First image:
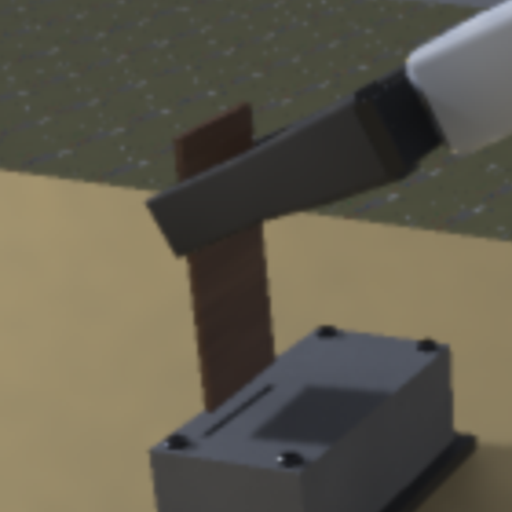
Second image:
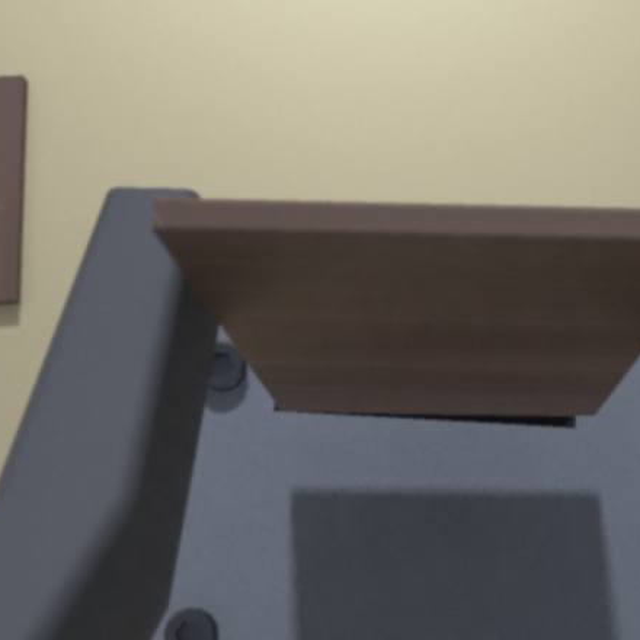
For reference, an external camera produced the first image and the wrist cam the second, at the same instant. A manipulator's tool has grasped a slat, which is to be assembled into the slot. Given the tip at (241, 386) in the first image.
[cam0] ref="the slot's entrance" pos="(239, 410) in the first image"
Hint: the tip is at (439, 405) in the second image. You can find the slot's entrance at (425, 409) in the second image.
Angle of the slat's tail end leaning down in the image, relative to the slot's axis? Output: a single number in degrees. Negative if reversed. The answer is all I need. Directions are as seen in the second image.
0
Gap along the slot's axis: 6.7 mm
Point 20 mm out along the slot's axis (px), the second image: (424, 381)
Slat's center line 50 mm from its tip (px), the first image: (223, 216)
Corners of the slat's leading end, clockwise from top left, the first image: (204, 412), (268, 361), (276, 362), (213, 413)
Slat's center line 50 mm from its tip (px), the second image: (441, 311)

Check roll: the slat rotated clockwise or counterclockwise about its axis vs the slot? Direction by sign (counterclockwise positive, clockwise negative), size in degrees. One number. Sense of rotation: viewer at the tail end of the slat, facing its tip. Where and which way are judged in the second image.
+2

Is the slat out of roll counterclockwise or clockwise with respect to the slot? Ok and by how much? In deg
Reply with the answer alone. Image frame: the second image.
Counterclockwise, 2 degrees
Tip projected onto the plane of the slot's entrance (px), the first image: (243, 408)
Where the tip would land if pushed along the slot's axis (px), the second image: (439, 413)

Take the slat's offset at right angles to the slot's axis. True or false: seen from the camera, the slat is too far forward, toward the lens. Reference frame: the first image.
False

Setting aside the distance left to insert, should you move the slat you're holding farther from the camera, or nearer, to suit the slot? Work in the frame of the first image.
Nearer
